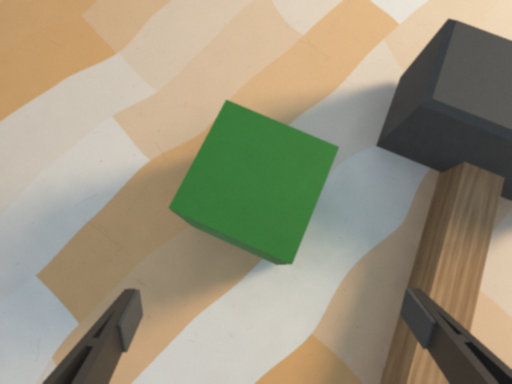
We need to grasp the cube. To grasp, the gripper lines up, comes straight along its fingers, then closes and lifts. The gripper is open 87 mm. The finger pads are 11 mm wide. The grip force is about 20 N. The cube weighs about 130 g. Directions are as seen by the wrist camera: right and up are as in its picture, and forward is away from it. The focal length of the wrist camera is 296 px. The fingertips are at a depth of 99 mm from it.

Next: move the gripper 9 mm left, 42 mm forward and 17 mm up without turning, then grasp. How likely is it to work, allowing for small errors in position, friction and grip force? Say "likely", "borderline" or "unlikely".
unlikely

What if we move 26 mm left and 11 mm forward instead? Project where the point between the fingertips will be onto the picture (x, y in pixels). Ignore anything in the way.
(202, 290)

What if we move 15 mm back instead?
(277, 321)

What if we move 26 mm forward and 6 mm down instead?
(271, 293)

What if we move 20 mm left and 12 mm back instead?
(206, 317)

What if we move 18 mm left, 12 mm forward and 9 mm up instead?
(225, 266)

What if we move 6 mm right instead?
(292, 301)
